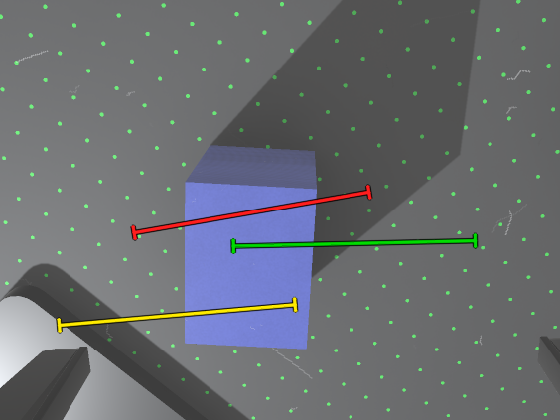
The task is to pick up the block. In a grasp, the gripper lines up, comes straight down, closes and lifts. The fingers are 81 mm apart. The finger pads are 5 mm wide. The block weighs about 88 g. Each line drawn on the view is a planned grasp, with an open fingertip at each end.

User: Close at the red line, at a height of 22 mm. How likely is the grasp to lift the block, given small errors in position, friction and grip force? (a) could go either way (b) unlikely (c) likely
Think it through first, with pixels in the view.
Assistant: Open fingertips: [134, 232] and [369, 192]
Way in: clear.
The fingers overlap it by 27 mm from their tips.
Width at the pads: 39 mm
Once gripped, the pads press on it about 10° from head-on.
Weight: about 88 g
Center of mass: [254, 239], 9 mm horizontally from the middle of where it's gripped
The pads can hold that.
Answer: c
